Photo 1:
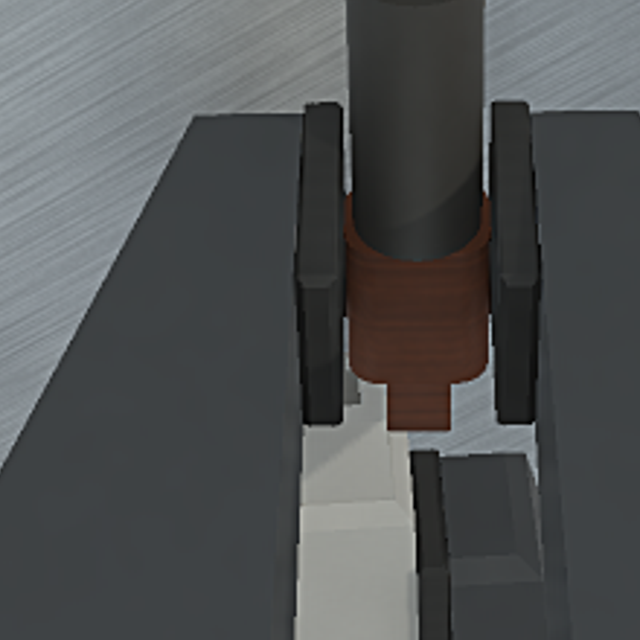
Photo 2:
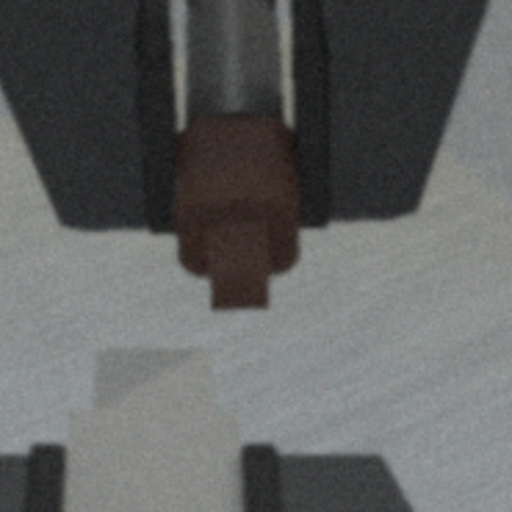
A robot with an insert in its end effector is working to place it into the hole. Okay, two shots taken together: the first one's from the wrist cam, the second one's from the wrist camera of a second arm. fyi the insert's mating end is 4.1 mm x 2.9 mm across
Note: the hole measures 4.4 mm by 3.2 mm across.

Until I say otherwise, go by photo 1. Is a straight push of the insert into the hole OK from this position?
No. Roll the insert 3 deg counterclockwise, as seen from its tail end. Shift the insert 6.0 mm left and 5.8 mm away from the camera. Then slide it straight in.
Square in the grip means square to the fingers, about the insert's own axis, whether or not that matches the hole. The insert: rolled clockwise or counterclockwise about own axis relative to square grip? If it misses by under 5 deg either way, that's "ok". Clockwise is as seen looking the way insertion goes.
ok
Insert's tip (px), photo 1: (419, 415)
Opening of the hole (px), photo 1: (327, 388)
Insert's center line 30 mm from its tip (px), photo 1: (415, 53)
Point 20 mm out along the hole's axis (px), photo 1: (312, 160)
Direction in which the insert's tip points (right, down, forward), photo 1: [0.01, 0.79, 0.61]
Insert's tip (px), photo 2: (240, 294)
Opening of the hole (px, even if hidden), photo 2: (153, 386)
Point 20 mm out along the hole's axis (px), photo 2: (153, 227)
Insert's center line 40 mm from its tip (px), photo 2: (231, 6)
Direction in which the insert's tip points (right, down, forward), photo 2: [-0.01, 0.61, -0.79]
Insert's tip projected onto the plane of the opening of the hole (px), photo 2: (241, 318)
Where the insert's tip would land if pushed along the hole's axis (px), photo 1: (420, 446)
